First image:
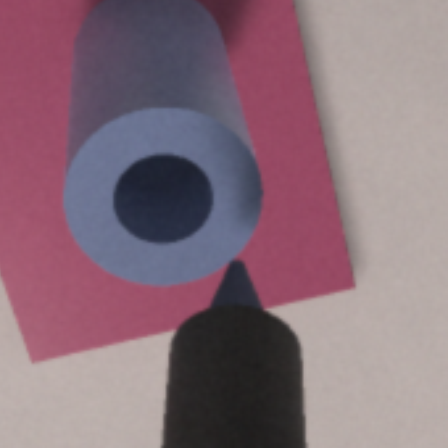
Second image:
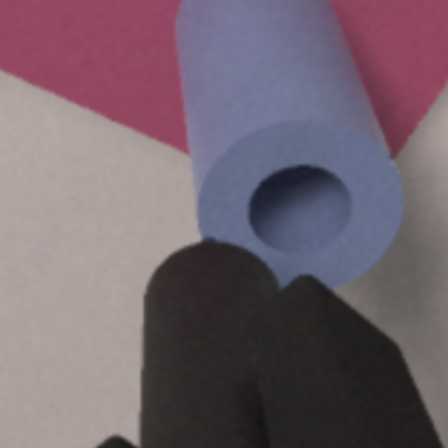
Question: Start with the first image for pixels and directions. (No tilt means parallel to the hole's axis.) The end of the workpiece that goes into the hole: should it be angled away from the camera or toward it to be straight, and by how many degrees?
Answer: Away from the camera, 8°

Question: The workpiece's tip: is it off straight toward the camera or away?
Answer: Toward, by 8°.

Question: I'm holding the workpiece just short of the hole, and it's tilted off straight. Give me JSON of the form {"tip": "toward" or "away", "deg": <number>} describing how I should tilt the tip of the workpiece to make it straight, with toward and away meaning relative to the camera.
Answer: {"tip": "away", "deg": 8}

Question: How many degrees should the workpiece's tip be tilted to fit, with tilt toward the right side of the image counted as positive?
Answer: -7°

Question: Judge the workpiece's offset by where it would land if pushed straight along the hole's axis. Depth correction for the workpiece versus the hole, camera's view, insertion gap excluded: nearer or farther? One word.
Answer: nearer

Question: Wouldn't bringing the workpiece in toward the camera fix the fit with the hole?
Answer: Yes

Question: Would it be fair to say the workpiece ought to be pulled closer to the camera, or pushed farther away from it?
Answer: pulled

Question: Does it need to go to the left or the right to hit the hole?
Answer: left

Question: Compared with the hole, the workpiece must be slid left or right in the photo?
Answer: Left

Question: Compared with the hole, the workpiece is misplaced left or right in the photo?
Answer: Right
